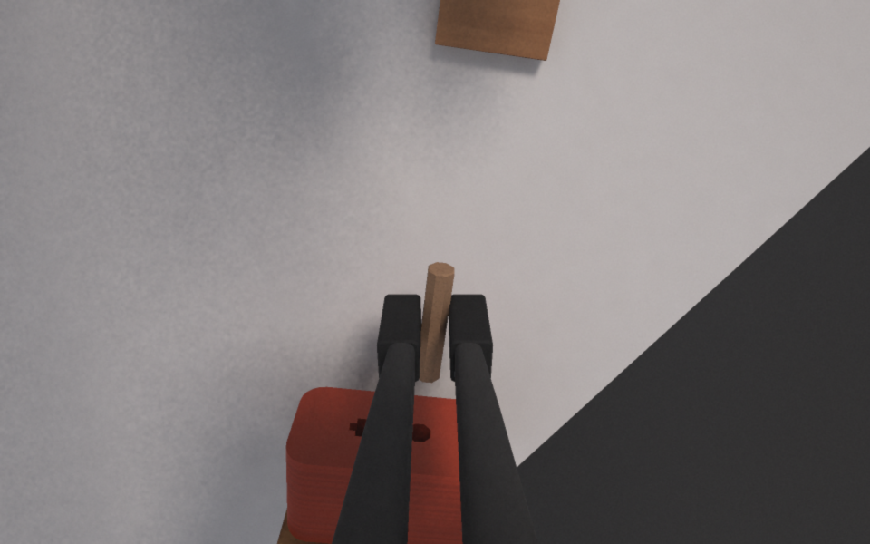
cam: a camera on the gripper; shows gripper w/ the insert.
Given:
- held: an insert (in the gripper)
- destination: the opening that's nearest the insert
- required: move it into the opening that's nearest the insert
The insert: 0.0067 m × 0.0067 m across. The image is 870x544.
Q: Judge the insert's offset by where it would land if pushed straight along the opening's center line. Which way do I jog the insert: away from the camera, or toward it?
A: toward
